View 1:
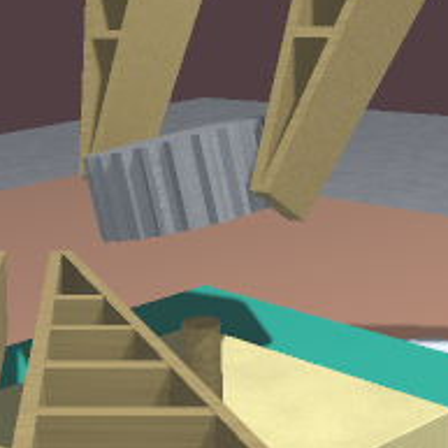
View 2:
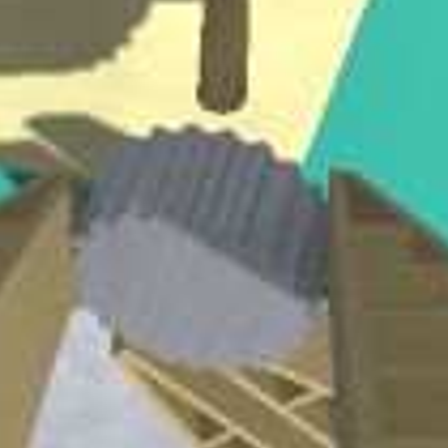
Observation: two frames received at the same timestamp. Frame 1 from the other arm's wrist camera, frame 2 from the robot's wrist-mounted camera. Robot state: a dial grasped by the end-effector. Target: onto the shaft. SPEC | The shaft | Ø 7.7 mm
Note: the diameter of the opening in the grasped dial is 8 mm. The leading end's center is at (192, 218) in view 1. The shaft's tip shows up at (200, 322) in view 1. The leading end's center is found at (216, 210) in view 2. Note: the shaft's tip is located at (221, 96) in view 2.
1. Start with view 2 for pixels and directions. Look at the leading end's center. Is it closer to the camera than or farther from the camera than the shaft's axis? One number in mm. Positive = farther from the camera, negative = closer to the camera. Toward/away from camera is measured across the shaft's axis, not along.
1
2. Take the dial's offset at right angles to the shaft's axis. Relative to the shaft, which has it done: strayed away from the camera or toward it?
away
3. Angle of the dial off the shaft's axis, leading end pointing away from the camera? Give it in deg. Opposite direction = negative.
-1
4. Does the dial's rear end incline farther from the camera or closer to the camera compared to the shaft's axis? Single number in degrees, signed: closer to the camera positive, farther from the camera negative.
-1
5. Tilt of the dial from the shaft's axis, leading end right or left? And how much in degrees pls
12 deg right
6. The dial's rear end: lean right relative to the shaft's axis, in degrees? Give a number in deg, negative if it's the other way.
-12
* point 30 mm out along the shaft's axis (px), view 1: (194, 173)
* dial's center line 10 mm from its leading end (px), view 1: (180, 167)
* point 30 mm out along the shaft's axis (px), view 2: (214, 250)
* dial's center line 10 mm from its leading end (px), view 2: (198, 264)
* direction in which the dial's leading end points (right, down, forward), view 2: [0.21, -0.74, 0.64]
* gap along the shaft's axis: 21 mm
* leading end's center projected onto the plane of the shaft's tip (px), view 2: (221, 103)
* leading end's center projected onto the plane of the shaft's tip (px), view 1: (196, 324)
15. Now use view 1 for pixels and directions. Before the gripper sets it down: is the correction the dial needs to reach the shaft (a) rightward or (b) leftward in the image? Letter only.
a
